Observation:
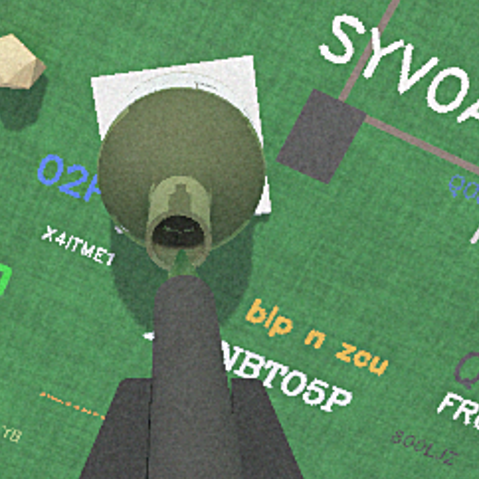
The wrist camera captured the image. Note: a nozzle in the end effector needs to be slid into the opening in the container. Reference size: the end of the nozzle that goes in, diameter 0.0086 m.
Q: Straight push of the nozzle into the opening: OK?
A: Yes. It's lined up and straight, so push it straight in.
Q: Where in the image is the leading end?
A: (181, 253)
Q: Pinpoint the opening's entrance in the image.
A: (178, 240)
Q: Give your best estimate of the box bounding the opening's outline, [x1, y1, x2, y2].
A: [151, 215, 205, 266]
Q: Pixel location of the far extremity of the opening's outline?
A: (177, 266)
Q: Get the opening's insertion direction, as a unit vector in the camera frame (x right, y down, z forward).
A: [0.00, -0.24, 0.97]
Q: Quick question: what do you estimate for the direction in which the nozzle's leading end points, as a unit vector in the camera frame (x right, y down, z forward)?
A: [-0.03, -0.20, 0.98]
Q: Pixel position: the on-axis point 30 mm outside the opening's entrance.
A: (175, 294)
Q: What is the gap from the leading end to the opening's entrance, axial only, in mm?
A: 7.8 mm
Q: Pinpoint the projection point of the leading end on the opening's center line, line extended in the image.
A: (177, 253)
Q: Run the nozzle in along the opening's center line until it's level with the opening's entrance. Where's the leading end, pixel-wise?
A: (181, 241)
